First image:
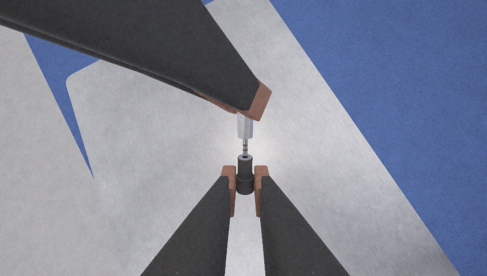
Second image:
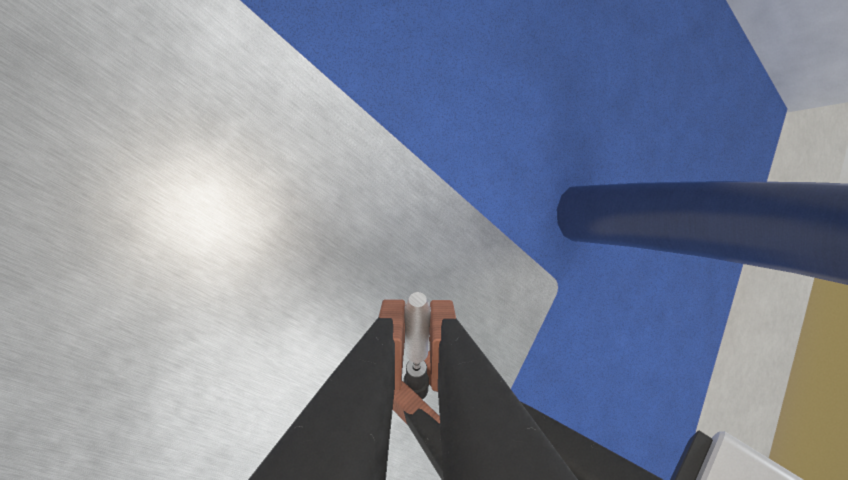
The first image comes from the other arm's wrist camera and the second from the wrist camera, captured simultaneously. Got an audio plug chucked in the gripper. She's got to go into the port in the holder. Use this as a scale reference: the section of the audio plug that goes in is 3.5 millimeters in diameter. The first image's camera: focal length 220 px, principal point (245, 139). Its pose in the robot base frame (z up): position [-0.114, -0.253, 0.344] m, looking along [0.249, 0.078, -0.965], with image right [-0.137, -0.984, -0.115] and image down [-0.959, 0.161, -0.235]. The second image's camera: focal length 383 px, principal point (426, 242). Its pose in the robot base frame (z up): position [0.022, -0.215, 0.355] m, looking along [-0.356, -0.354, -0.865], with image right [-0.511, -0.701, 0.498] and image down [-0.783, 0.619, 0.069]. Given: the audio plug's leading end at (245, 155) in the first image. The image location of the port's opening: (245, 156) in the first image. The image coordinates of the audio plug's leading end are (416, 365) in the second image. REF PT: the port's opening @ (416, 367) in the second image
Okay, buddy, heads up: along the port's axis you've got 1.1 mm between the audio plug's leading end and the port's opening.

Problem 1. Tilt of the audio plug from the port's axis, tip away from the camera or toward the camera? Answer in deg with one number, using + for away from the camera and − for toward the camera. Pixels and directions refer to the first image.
0
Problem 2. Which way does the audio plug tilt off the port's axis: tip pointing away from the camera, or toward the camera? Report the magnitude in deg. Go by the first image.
0°
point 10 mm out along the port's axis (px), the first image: (245, 143)
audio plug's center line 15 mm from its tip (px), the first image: (245, 134)
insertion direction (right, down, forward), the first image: [0.00, 0.92, 0.40]
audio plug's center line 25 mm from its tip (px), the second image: (417, 340)
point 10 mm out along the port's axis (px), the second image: (416, 357)
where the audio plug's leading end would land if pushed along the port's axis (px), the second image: (416, 366)
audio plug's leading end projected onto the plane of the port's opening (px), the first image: (245, 156)
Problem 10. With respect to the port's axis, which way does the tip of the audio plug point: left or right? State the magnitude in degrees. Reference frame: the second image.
0°
